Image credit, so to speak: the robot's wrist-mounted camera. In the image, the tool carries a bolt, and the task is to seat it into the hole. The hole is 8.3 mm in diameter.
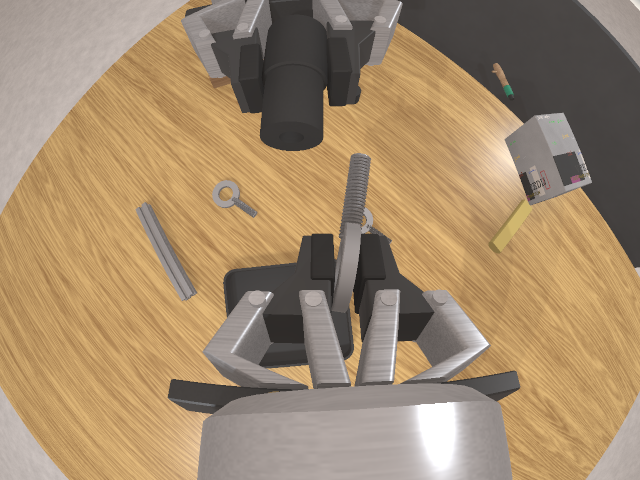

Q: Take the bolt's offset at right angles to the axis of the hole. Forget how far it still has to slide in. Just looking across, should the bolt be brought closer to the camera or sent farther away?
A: closer
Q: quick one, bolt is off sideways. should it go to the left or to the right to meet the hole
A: to the left
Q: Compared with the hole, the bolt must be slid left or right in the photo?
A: Left
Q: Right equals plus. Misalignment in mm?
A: 24.4 mm
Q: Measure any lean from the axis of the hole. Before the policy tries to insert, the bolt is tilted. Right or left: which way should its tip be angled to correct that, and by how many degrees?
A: Left, 9 degrees
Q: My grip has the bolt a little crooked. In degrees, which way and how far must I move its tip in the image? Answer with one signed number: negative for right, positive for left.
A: 9°
